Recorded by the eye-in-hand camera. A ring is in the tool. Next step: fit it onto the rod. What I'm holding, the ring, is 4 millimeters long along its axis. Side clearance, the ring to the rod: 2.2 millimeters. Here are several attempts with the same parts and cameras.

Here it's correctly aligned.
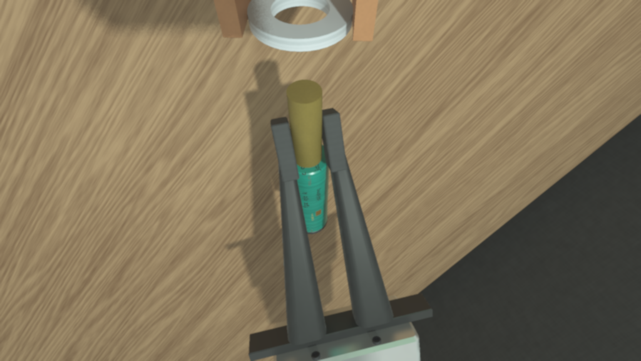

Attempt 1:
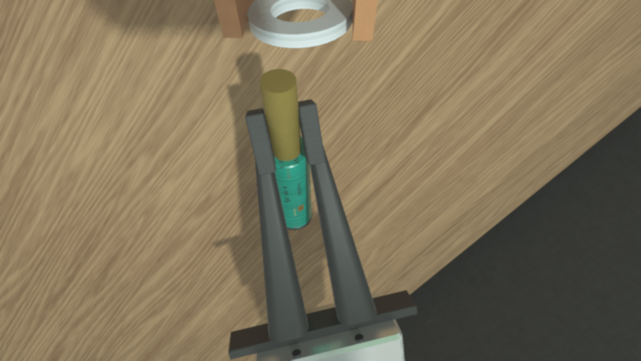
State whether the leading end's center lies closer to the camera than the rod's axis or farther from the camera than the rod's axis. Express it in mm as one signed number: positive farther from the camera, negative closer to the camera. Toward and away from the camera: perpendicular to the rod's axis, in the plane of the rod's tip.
-1.5

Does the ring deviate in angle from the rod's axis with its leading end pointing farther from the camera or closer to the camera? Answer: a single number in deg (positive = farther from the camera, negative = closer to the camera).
-5

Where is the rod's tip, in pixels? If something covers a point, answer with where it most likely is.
(278, 80)

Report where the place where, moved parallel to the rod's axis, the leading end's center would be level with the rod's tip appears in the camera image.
(304, 81)

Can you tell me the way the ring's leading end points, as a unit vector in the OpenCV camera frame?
[0.05, 0.63, 0.77]

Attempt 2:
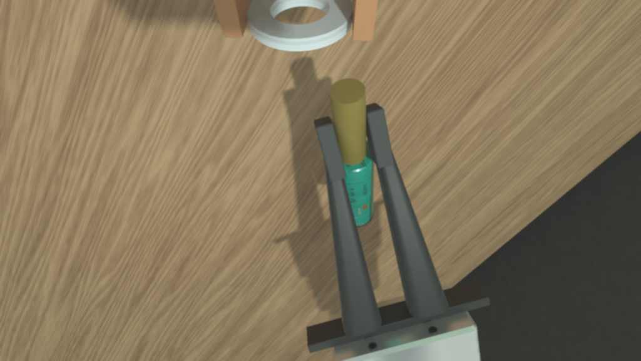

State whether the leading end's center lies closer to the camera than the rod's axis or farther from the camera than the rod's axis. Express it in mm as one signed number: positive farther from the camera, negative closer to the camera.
3.1

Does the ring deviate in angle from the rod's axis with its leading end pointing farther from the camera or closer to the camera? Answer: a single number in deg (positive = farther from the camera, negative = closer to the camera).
-3

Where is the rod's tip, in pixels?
(347, 90)

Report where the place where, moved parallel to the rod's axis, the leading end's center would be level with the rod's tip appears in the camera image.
(313, 90)

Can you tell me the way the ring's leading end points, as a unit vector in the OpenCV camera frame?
[0.04, 0.57, 0.82]

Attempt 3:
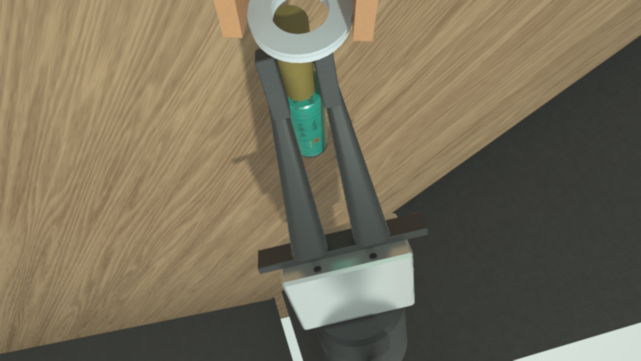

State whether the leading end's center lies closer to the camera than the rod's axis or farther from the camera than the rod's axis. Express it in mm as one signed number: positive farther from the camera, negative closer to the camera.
-3.5

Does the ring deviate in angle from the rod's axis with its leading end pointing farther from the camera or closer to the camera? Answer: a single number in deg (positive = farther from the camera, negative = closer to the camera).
0

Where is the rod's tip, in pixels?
(287, 22)

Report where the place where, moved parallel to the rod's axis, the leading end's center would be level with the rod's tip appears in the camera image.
(302, 28)

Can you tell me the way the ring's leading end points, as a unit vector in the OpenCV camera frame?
[0.05, 0.28, 0.96]

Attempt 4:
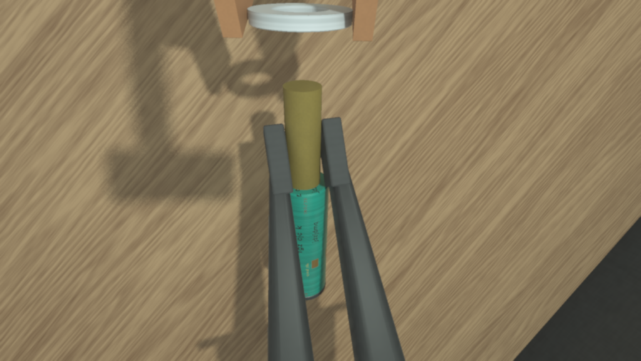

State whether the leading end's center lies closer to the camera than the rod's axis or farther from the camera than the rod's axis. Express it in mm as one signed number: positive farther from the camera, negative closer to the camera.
-1.7

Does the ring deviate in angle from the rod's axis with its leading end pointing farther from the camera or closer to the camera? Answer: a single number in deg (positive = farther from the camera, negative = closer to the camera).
0

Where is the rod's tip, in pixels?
(302, 85)

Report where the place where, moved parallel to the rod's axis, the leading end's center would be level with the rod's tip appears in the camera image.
(301, 87)

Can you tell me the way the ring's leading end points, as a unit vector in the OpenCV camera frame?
[-0.02, 0.84, 0.54]

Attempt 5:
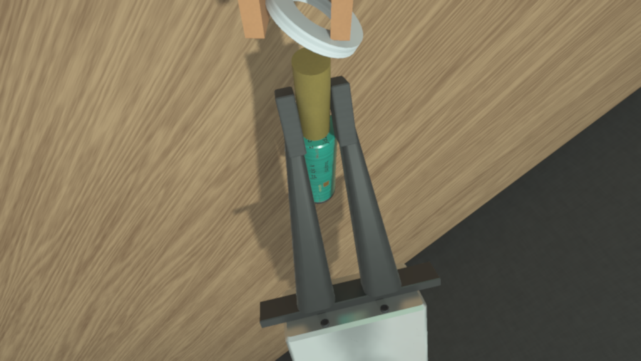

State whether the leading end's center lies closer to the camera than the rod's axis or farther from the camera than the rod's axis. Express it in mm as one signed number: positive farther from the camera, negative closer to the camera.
2.6

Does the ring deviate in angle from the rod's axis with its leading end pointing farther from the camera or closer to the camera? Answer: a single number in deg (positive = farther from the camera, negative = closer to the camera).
-7

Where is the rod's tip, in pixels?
(311, 60)

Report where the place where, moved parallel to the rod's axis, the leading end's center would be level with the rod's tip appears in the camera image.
(314, 55)

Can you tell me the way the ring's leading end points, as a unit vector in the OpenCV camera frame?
[-0.47, 0.51, 0.72]

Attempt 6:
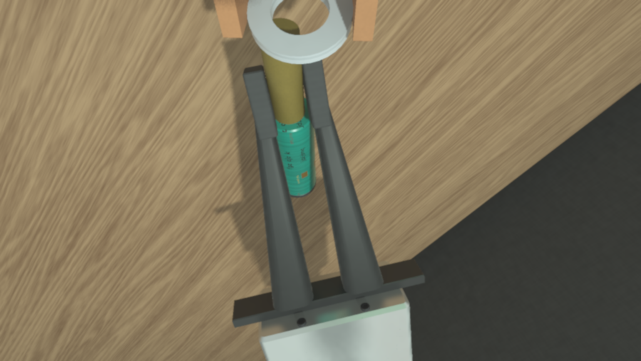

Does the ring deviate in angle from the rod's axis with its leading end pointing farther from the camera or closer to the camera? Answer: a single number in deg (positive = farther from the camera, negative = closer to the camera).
15

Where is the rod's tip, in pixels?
(278, 31)

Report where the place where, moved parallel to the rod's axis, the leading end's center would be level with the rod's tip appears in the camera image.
(301, 31)

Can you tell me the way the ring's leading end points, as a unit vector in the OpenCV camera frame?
[0.03, 0.23, 0.97]

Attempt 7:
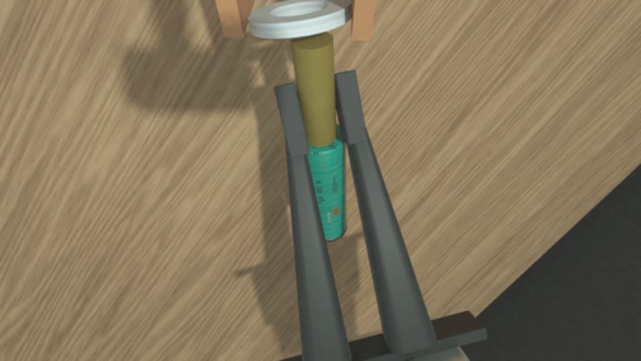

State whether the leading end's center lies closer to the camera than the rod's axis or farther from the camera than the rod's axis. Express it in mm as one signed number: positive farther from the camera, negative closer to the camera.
2.0

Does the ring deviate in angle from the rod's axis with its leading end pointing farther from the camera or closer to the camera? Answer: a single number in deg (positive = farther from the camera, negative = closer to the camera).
-9

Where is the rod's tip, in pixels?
(311, 39)

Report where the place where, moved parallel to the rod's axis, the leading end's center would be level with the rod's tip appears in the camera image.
(302, 37)

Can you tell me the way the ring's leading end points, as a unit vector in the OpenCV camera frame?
[0.13, 0.78, 0.61]
